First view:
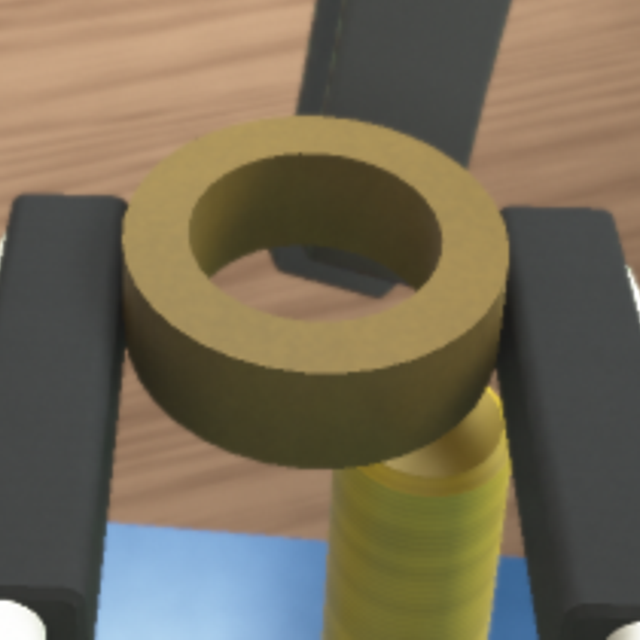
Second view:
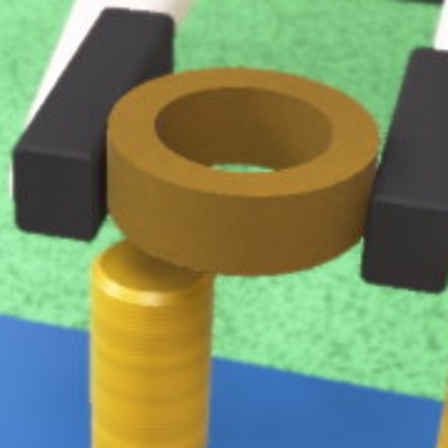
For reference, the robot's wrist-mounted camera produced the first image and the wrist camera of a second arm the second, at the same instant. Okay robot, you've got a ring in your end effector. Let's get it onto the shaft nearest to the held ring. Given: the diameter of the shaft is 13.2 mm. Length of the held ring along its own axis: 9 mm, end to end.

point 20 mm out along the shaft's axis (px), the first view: (445, 204)
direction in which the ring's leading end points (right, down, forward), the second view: [-0.04, 0.76, 0.65]
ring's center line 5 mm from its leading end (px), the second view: (242, 163)
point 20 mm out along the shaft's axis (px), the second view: (158, 85)
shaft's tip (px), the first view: (425, 416)
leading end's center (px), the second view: (239, 207)
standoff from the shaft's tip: 8.2 mm
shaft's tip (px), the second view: (153, 263)
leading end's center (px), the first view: (310, 327)
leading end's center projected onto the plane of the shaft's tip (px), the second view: (235, 277)
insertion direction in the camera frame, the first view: [-0.01, 0.87, 0.50]
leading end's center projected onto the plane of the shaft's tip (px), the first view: (306, 409)
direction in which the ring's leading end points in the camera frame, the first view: [-0.01, 0.87, 0.50]
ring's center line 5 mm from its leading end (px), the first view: (312, 274)
